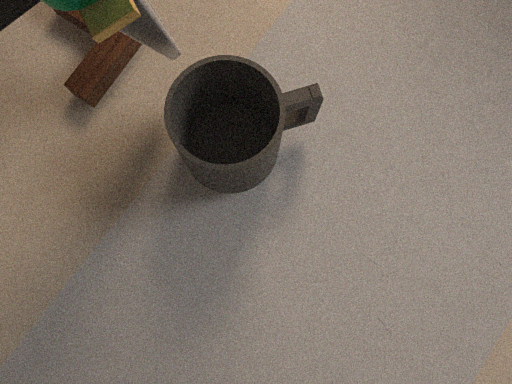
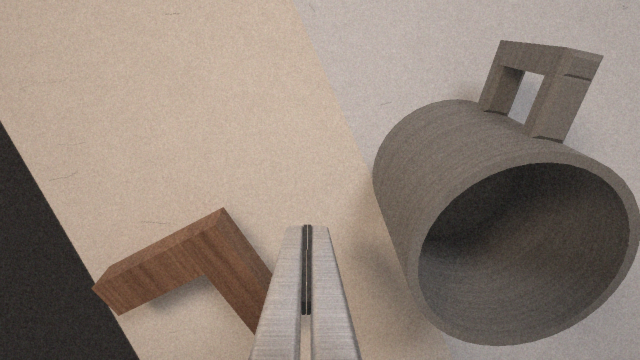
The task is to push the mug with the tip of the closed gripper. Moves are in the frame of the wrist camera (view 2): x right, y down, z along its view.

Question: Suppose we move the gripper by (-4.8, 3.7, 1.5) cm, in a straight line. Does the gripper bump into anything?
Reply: No

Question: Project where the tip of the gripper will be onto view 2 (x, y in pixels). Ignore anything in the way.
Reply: (200, 310)
